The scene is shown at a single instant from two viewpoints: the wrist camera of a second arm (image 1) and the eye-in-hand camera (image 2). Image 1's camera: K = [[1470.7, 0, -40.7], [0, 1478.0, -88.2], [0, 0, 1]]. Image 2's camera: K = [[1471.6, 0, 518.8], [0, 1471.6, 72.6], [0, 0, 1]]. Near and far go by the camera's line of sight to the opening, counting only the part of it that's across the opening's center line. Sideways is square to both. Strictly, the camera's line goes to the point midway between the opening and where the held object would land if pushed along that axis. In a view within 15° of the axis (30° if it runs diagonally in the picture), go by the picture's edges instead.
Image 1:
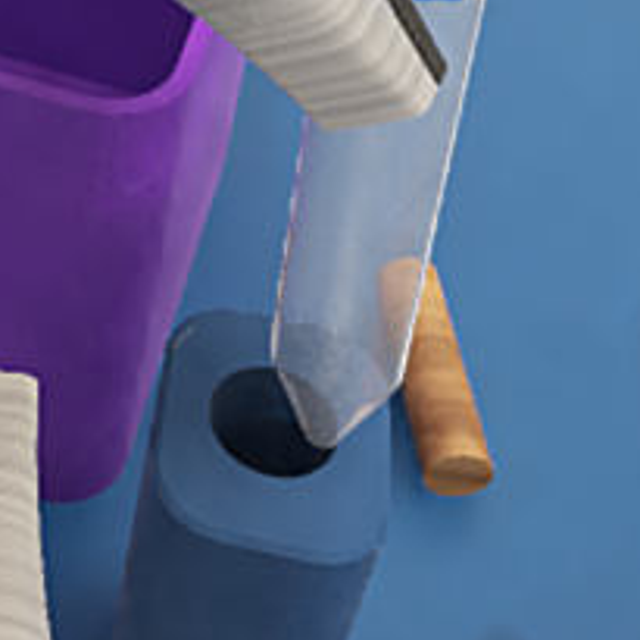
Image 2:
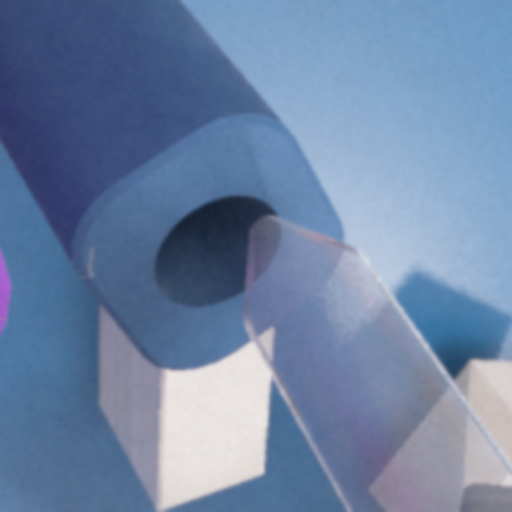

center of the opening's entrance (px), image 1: [273, 420]
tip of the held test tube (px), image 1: [321, 435]
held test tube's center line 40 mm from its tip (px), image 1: [374, 149]
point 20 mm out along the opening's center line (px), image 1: [305, 300]
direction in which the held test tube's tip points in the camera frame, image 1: [0.00, 0.86, 0.51]
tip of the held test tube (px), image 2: [265, 229]
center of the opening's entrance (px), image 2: [219, 251]
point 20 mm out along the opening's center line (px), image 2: [304, 373]
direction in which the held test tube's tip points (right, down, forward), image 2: [-0.48, -0.48, 0.73]
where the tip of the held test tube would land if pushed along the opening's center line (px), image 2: [264, 227]
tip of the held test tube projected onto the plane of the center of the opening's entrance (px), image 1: [321, 436]
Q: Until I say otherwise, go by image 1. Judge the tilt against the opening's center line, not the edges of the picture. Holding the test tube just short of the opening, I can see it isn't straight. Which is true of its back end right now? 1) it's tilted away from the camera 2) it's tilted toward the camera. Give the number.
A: 1
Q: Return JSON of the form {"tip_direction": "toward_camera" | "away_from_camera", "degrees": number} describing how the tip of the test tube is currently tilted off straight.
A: {"tip_direction": "toward_camera", "degrees": 3.6}
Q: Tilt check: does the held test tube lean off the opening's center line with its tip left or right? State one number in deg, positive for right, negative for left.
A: 4.0
